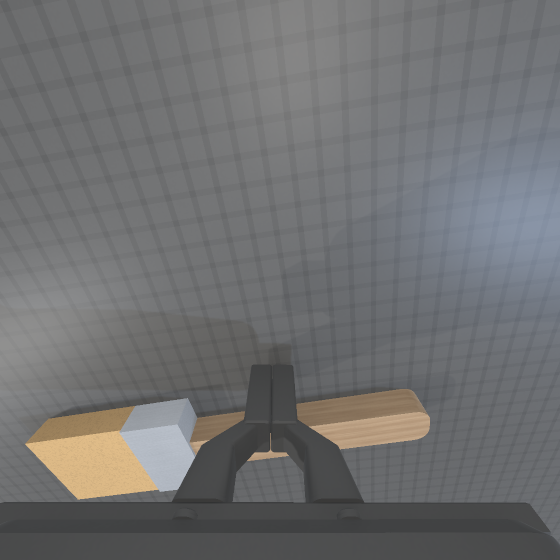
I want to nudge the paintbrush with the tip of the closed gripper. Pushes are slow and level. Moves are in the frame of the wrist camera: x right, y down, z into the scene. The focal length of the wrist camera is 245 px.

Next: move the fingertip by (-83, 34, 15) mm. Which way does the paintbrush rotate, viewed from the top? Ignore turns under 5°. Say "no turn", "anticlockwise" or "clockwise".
anticlockwise
